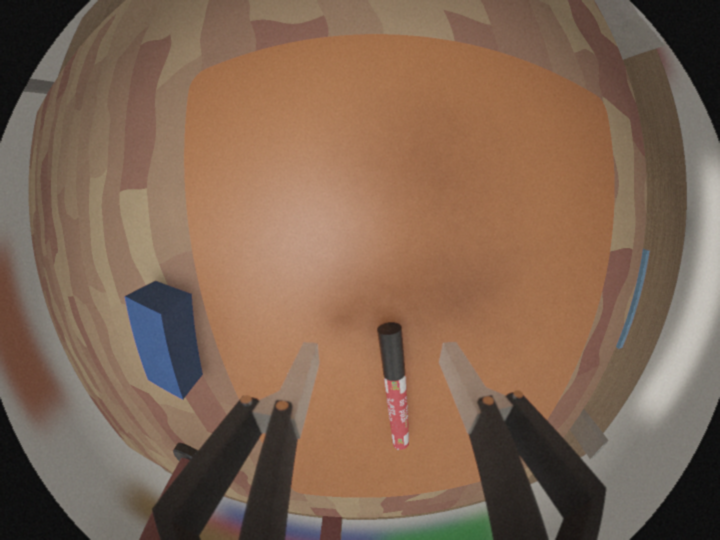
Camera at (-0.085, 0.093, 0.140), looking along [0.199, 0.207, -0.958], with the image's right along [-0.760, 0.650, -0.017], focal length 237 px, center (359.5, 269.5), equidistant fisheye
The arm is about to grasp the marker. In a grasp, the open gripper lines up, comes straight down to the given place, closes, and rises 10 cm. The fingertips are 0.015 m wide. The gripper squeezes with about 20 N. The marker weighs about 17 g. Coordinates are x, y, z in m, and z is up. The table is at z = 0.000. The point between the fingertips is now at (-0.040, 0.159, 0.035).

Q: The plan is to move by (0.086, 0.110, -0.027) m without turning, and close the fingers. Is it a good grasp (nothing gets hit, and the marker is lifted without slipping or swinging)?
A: Yes.

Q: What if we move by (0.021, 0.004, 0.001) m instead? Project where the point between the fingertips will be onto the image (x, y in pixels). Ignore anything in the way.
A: (356, 377)

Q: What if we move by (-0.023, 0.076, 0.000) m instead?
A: (474, 397)

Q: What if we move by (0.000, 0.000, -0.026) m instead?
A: (378, 331)

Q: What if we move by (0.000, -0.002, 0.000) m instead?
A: (378, 353)
